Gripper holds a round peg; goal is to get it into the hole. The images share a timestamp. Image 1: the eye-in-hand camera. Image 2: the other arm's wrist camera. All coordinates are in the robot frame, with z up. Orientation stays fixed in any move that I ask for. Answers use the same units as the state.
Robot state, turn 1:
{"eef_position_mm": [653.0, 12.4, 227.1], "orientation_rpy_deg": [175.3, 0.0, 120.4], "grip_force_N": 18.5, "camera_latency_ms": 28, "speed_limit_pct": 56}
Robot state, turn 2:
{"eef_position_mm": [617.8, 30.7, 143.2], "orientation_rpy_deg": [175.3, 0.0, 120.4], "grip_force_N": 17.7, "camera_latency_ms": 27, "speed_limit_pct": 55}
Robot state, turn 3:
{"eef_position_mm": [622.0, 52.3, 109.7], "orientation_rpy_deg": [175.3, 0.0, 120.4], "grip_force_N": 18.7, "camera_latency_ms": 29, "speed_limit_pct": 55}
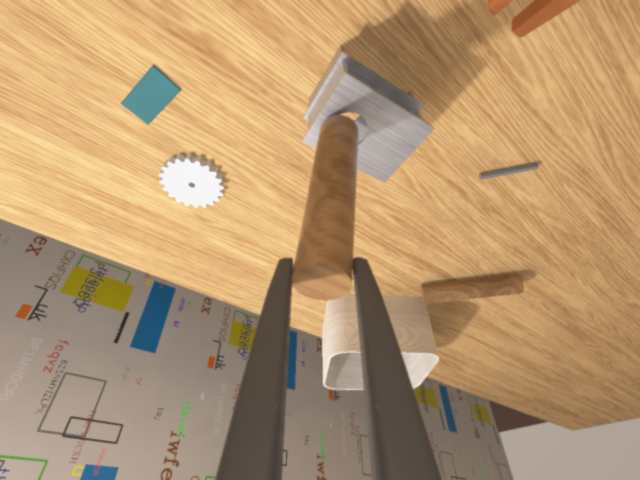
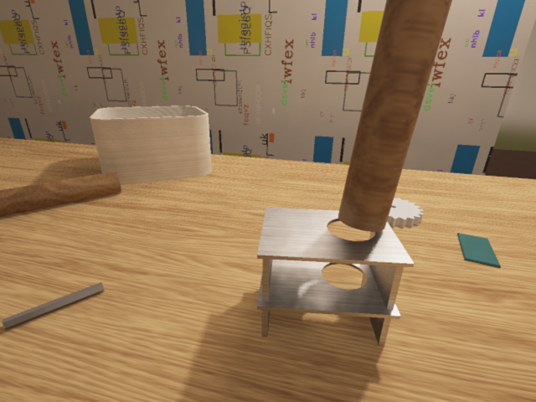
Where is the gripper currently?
[622.0, 52.3, 109.7]
